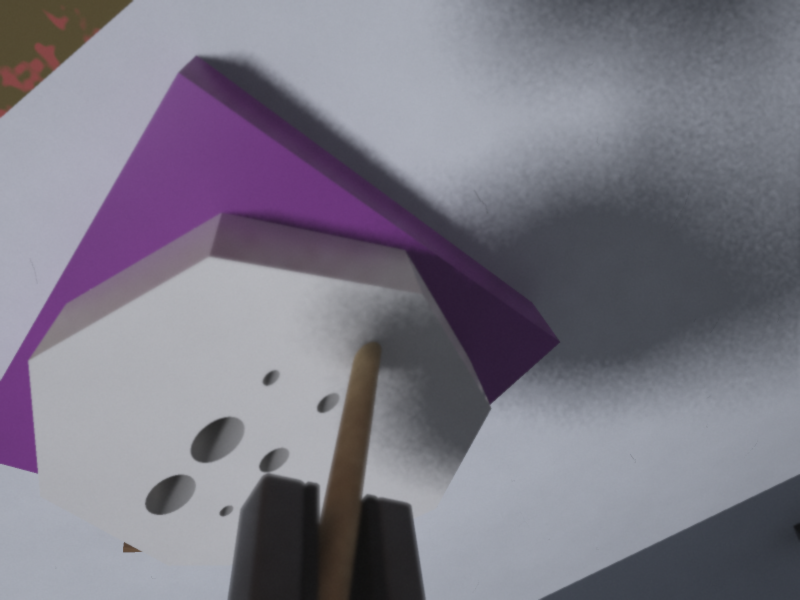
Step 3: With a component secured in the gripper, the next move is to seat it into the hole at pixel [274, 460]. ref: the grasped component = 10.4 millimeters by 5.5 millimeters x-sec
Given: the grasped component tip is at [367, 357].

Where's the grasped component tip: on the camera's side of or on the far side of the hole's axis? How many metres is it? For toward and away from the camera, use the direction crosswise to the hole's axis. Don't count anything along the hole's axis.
0.035 m to the camera's side
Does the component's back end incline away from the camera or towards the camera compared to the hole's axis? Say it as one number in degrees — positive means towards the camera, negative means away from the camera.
2
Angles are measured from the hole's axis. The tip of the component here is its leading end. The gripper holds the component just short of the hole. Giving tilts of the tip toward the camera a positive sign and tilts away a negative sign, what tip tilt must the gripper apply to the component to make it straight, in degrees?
+2°
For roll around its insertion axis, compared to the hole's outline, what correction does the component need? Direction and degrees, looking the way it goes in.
Clockwise 10°
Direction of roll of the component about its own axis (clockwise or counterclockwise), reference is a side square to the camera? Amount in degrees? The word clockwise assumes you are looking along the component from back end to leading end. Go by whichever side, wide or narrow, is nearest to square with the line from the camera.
20° clockwise
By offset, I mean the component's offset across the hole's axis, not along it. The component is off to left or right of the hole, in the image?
Right
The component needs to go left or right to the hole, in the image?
Left
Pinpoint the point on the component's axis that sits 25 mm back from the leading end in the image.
[353, 435]
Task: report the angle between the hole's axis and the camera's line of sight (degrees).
51
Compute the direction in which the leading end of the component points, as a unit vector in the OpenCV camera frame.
[0.05, -0.52, 0.85]
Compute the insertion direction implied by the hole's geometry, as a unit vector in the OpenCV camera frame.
[-0.18, -0.55, 0.81]
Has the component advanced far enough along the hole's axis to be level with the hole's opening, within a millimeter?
Yes
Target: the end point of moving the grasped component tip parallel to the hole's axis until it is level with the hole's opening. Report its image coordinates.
[366, 354]
